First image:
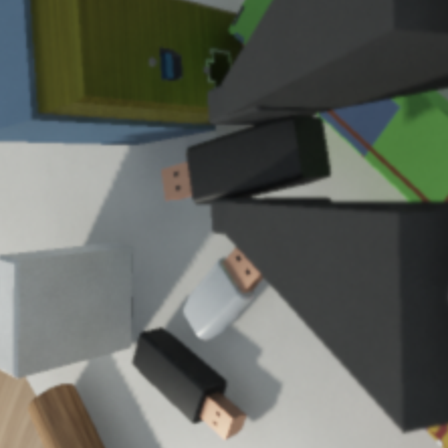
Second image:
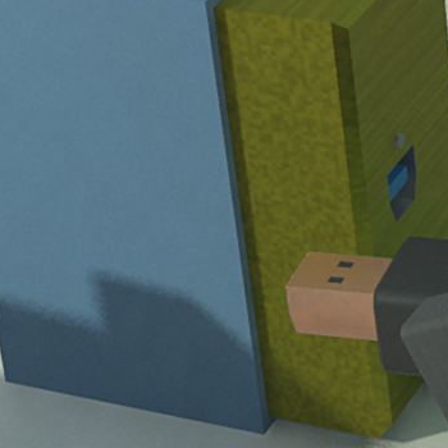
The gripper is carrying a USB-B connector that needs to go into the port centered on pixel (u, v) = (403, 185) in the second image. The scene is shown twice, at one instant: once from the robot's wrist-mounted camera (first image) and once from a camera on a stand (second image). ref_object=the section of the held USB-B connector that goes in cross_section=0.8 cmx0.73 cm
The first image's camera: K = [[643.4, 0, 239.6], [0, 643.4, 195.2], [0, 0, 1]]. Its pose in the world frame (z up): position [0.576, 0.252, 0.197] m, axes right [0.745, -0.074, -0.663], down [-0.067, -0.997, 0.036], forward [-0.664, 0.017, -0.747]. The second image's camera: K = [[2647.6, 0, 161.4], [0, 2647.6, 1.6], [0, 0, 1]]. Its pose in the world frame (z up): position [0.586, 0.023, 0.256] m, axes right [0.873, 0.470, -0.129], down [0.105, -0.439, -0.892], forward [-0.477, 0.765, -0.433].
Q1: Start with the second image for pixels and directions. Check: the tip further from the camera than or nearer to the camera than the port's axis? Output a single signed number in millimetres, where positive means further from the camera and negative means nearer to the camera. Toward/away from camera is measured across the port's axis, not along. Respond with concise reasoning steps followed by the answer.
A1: The second image: tip at (299, 294), port at (403, 185)
The first image: tip at (173, 184), port at (171, 65)
Let g be the gap along the axis, d the offset away from the second image's camera, and s the offset downward in the second image
s ≈ 15.5 mm
In the second image it looks -10.4 mm out along the axis: 0.92 g + 0.39 d - 0.01 s = -10.4
In the first image it looks 29.2 mm across the axis (down is positive): -0.6 d + 0.8 s = 29.2
Solving: g = 0.7 mm, d = -28.0 mm
Answer: -28.0
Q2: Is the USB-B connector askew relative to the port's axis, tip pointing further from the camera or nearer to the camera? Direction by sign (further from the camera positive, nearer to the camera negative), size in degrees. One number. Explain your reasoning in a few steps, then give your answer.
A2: Tip at (299, 294)
10 mm back along its center line: (378, 301)
If it were straight, that would be at (375, 307)
The difference has a component of 2.5 px further from the camera
At about 3.3 px/mm, that's 2.5 / 3.3 = 0.8 mm
Its back end leans asin(0.8 / 10) = 5° that way, so its tip points nearer to the camera
Answer: -5
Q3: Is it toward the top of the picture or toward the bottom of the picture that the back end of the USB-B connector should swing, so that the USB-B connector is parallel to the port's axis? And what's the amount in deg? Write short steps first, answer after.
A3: Tip at (299, 294)
10 mm back along its center line: (378, 301)
If it were straight, that would be at (375, 307)
The difference has a component of 6.3 px toward the top of the picture
At about 8.46 px/mm, that's 6.3 / 8.46 = 0.7 mm
Its back end leans asin(0.7 / 10) = 4° that way, so its tip points toward the bottom of the picture
Answer: down, 4°
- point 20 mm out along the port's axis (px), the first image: (226, 48)
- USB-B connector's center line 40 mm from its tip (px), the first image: (292, 151)
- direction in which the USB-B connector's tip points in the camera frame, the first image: [-0.72, 0.17, 0.67]
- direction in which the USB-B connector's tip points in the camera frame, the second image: [-0.91, -0.04, 0.40]
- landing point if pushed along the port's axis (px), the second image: (295, 293)
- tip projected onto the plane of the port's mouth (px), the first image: (171, 185)
